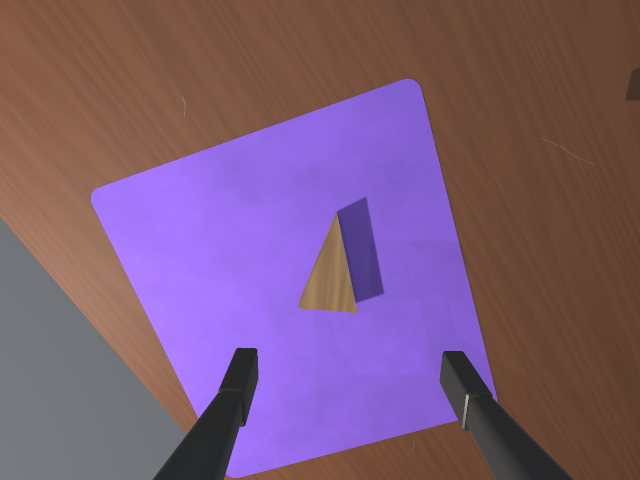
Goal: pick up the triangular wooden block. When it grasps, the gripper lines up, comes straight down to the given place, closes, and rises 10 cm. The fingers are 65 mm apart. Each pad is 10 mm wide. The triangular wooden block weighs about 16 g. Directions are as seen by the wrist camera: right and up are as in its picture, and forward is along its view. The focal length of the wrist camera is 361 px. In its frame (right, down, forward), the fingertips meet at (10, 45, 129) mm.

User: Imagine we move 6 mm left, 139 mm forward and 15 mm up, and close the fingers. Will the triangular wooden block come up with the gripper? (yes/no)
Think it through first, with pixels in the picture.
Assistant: Open fingertips: (282, 279) and (370, 280)
Their height above the table: 8 mm
Way in: clear.
The fingers overlap it by 10 mm from their tips.
Width at the pads: 34 mm
Once gripped, the pads press on it about 15° from head-on.
Weight: about 16 g
Center of mass: (330, 276), 3 mm horizontally from the middle of where it's gripped
The pads can hold that.
Answer: yes

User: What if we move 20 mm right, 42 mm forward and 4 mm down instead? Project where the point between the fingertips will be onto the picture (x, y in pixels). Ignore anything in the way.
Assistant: (384, 343)

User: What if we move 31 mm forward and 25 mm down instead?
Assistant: (343, 398)

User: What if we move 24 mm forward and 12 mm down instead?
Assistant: (344, 374)

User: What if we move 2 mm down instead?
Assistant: (349, 369)
